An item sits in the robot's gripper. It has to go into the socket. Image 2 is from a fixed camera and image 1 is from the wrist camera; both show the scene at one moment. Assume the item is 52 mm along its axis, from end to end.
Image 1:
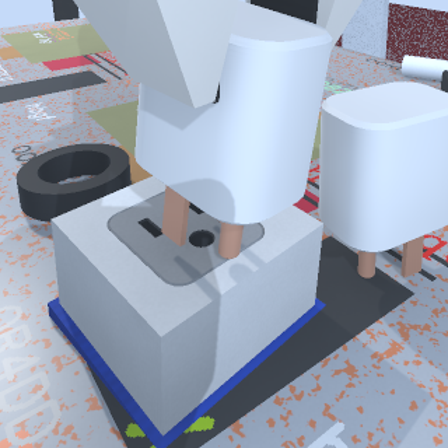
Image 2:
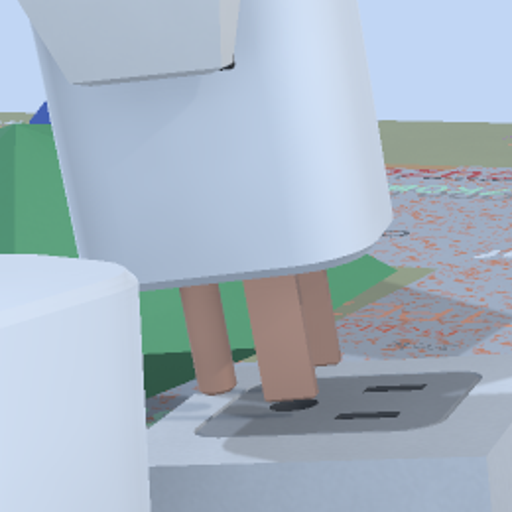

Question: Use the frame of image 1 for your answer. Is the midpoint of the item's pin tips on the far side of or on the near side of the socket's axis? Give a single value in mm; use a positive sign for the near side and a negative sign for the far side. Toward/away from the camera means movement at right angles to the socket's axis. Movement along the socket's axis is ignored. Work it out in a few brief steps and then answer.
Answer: Image 1: tip at (210, 239), socket at (186, 226)
Image 2: tip at (264, 386), socket at (340, 403)
Let g be the gap along the axis, d the offset away from image 1's camera, and s the offset to the right in image 1
s ≈ 5.5 mm
In image 1 it looks -3.0 mm out along the axis: 0.79 g + 0.61 d - 0.02 s = -3.0
In image 2 it looks 3.1 mm out along the axis: 0.97 g - 0.19 d - 0.13 s = 3.1
Solving: g = 2.4 mm, d = -7.8 mm
Final answer: 7.8

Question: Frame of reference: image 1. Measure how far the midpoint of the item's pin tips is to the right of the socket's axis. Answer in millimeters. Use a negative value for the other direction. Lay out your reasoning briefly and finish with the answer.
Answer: Tip at (210, 239), socket at (186, 226)
Gap along the axis ≈ 2.4 mm
Pushed straight in, it lands at (210, 248)
Its miss has a component of 24.1 px right
Scale that way ≈ 4.36 px/mm
Offset = 24.1 / 4.36 = 5.5 mm
Final answer: 5.5

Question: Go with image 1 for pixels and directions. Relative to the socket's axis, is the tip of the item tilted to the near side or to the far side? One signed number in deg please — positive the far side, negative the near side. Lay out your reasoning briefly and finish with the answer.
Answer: If it were straight, the item would be seen about 51° from end-on
It's seen about 53° from end-on
Its rear end leans 53 - 51 = 2° to the far side, so its tip points to the near side
Final answer: -2

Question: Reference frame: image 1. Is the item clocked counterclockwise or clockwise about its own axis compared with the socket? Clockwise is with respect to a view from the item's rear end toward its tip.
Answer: Counterclockwise

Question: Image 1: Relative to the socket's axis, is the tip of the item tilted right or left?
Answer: Left

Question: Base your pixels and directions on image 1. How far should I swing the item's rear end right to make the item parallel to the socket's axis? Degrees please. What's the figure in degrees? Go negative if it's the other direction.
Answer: -5

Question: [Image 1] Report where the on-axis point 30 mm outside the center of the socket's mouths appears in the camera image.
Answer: (186, 111)

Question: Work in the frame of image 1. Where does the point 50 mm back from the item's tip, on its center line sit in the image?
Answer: (236, 23)

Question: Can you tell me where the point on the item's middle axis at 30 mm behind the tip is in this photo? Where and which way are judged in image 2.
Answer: (219, 146)

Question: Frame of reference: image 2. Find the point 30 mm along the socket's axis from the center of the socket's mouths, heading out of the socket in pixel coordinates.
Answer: (312, 156)

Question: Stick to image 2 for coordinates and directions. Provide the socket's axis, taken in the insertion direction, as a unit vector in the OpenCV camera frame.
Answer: [0.13, 0.97, 0.22]

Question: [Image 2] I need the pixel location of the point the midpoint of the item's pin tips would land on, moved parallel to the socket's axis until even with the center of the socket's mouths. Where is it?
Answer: (266, 404)
